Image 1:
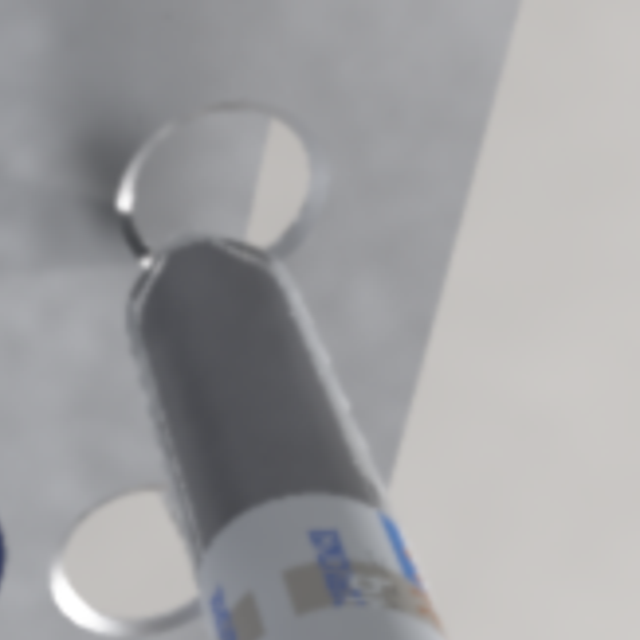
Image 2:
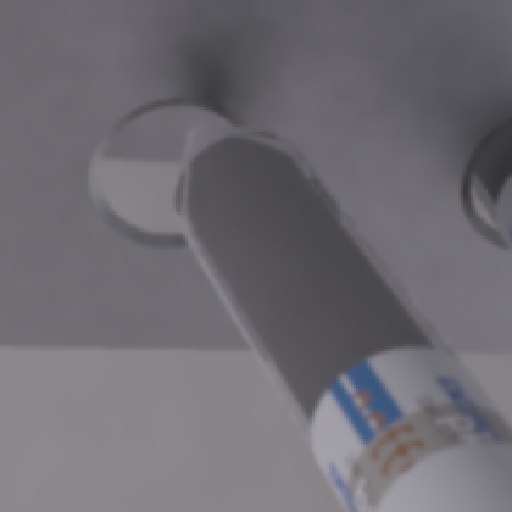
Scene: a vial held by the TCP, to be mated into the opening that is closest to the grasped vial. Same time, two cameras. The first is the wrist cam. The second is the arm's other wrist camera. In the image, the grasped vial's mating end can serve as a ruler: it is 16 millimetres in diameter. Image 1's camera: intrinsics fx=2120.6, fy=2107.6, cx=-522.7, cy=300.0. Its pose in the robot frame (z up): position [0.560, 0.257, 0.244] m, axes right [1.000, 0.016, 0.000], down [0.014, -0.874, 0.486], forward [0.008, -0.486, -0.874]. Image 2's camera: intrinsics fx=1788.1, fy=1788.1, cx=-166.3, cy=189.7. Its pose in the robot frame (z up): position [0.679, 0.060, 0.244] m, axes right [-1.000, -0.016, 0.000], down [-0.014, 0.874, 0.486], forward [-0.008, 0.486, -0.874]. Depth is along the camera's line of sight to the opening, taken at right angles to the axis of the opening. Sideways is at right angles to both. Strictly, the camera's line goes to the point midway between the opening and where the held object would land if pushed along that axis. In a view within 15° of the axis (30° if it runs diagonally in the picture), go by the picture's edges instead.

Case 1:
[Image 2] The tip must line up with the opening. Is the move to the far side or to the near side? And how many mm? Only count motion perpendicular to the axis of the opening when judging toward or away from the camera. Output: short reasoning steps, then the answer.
Image 2: tip at (203, 136), opening at (175, 174)
Image 1: tip at (187, 245), opening at (223, 195)
Let g be the gap along the axis, d the offset away from image 2's camera, and s the offset to the right in image 2
s ≈ 4.7 mm
In image 2 it looks -3.3 mm out along the axis: 0.51 g + 0.86 d - 0.02 s = -3.3
In image 1 it looks 2.3 mm out along the axis: 0.53 g - 0.82 d - 0.23 s = 2.3
Solving: g = 0.3 mm, d = -3.9 mm
Final answer: 3.9 mm to the far side
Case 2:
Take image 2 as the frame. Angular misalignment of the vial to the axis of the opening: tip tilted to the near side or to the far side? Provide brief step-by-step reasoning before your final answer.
If it were straight, the vial would be seen about 30° from end-on
It's seen about 33° from end-on
Its rear end leans 33 - 30 = 3° to the far side, so its tip points to the near side
Final answer: near side
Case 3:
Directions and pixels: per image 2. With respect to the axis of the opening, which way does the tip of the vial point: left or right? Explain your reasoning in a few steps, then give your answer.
Tip at (203, 136)
50 mm back along its center line: (364, 374)
If it were straight, that would be at (297, 376)
The difference has a component of 63.7 px right
At about 10.7 px/mm, that's 63.7 / 10.7 = 6.0 mm
Its rear end leans asin(6.0 / 50) = 7° that way, so its tip points left
Final answer: left
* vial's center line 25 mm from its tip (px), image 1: (231, 369)
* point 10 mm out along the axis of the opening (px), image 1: (255, 241)
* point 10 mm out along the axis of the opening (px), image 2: (189, 215)
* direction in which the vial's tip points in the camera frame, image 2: [-0.13, -0.48, 0.87]
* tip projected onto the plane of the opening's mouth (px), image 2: (202, 134)
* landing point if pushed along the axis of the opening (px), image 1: (186, 243)
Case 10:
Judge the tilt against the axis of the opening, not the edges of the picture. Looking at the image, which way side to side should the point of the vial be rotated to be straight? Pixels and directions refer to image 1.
Left
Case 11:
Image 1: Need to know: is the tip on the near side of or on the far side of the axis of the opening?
far side
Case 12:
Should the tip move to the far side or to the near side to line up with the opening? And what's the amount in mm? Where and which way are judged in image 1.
2.6 mm to the near side
